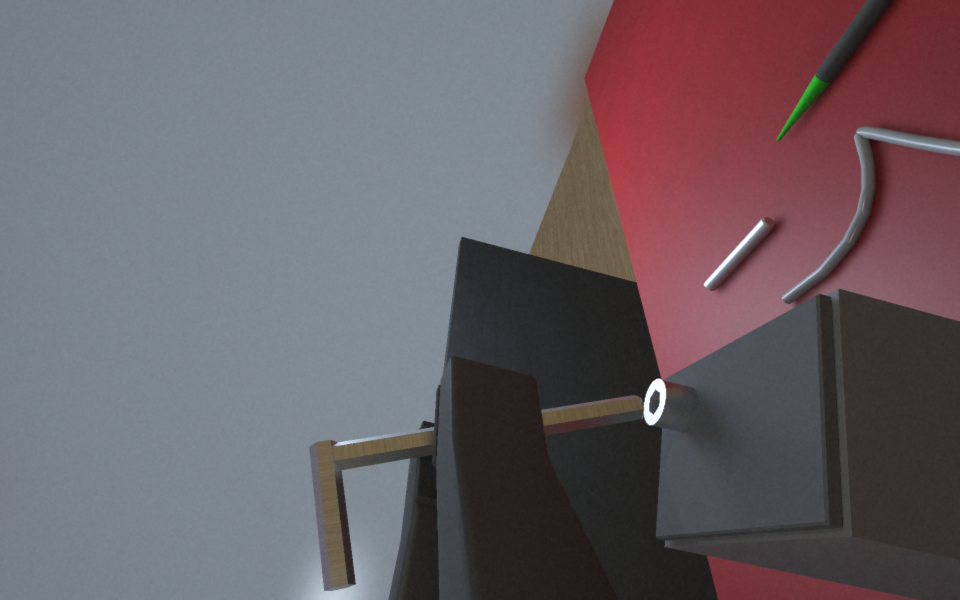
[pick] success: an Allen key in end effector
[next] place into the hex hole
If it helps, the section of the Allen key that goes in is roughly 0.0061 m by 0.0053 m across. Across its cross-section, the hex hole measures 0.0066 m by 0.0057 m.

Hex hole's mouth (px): (654, 401)
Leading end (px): (639, 406)
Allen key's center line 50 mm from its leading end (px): (435, 440)
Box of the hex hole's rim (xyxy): [648, 389, 660, 414]
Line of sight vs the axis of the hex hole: 66°
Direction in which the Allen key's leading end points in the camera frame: [0.96, -0.11, 0.24]
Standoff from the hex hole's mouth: 3.7 mm
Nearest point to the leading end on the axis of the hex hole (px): (640, 398)
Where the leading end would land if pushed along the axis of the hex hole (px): (653, 410)

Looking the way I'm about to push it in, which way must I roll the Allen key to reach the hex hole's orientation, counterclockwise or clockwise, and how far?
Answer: Clockwise, 8°.

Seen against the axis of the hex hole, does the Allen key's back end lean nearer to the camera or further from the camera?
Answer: Nearer

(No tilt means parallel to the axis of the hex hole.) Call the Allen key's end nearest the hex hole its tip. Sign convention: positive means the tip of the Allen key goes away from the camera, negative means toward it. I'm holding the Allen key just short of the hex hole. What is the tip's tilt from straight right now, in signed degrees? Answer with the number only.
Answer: 6

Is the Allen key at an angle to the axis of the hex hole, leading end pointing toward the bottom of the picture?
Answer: No

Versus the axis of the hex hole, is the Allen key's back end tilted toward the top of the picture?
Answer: No

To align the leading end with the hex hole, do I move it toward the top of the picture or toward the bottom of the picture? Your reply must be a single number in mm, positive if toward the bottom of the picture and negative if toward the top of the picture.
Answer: -2.0

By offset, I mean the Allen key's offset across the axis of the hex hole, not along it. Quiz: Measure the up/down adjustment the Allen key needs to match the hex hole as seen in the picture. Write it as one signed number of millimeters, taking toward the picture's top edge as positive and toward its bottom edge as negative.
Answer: +2.0 mm
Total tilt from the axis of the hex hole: 21°
